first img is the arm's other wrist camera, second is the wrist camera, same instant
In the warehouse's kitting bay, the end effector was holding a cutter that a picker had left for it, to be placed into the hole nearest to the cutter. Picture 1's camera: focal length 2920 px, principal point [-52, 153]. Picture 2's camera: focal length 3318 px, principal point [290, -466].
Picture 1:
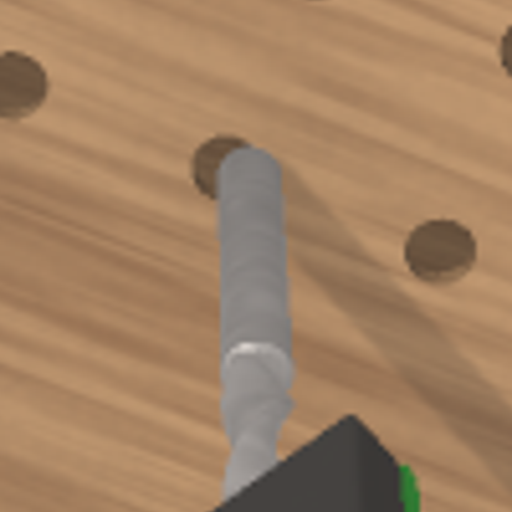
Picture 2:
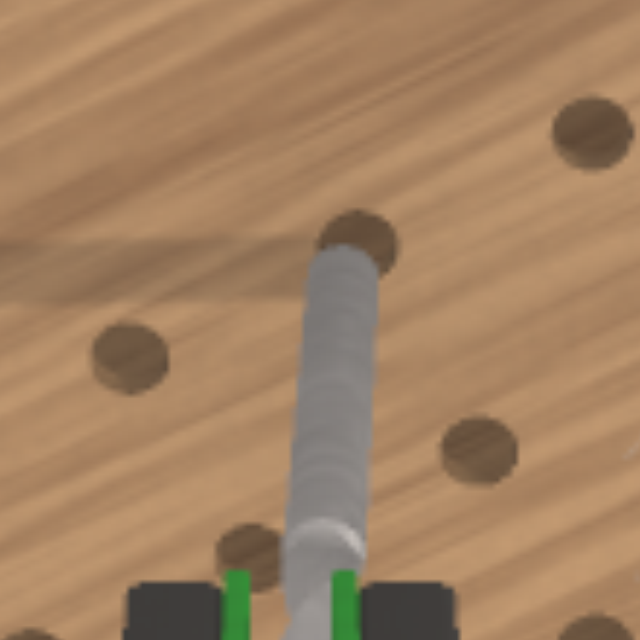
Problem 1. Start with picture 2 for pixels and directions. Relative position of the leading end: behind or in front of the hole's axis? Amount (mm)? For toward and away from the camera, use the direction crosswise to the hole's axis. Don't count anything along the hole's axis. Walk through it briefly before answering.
Picture 2: leading end at [343, 274], hole at [358, 247]
Picture 1: leading end at [249, 173], hole at [227, 169]
Let g be the gap along the axis, d the offset away from picture 2's camera, and s the offset to the right in picture 2
s ≈ -0.7 mm
In picture 2 it looks 1.1 mm out along the axis: 0.47 g + 0.88 d = 1.1
In picture 1 it looks 0.1 mm out along the axis: 0.36 g - 0.65 d - 0.67 s = 0.1
Solving: g = 0.6 mm, d = 0.9 mm
=> behind, 0.9 mm

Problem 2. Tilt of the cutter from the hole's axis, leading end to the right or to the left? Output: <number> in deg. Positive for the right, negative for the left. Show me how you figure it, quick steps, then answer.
Leading end at [343, 274]
20 mm back along its center line: [325, 529]
If it were straight, that would be at [351, 531]
The difference has a component of 25.6 px to the left
At about 26.32 px/mm, that's 25.6 / 26.32 = 1.0 mm
Its tail end leans asin(1.0 / 20) = 3° that way, so its leading end points to the right
=> 3
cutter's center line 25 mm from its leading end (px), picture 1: [258, 410]
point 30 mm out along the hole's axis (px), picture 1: [212, 434]
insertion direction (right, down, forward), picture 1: [0.11, -0.35, 0.93]
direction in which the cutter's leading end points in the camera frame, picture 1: [0.08, -0.39, 0.92]
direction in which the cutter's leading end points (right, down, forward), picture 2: [0.05, -0.27, 0.96]
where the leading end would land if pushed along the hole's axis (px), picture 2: [343, 266]
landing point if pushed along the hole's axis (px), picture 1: [249, 167]
